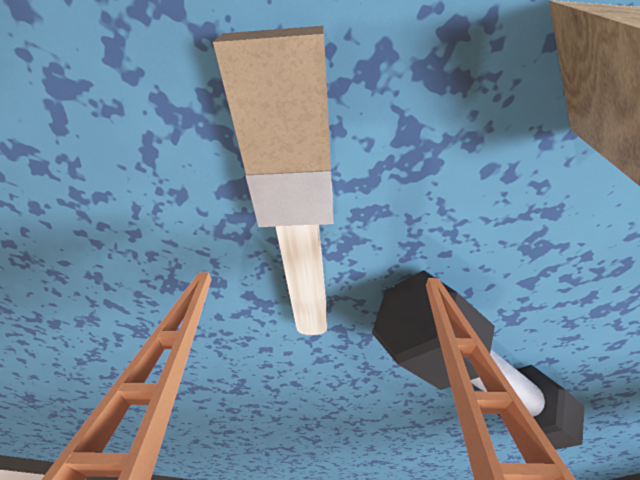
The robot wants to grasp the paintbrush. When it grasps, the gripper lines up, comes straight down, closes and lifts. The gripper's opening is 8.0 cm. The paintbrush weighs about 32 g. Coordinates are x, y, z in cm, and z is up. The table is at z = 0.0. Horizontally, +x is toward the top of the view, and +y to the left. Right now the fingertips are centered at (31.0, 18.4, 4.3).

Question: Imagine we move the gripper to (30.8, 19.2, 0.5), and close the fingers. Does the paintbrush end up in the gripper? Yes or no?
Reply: Yes
